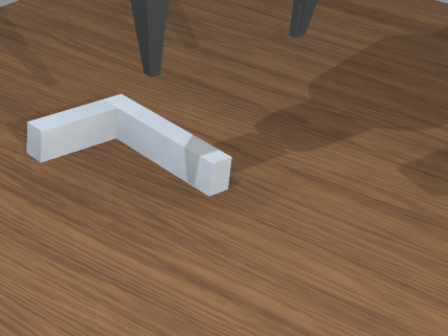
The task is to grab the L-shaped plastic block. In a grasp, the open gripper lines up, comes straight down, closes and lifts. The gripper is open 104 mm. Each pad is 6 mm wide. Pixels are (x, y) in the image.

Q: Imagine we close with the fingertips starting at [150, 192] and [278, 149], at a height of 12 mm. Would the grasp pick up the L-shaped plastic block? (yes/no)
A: yes
